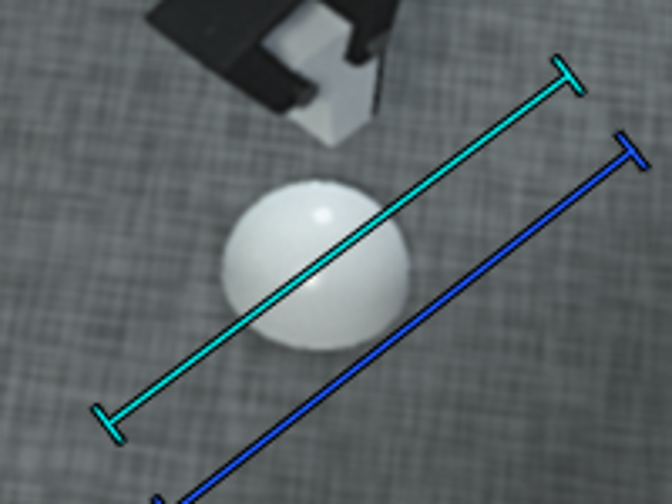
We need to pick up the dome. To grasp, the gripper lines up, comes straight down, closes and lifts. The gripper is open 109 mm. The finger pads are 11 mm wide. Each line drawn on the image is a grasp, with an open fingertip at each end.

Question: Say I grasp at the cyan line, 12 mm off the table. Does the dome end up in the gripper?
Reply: No.
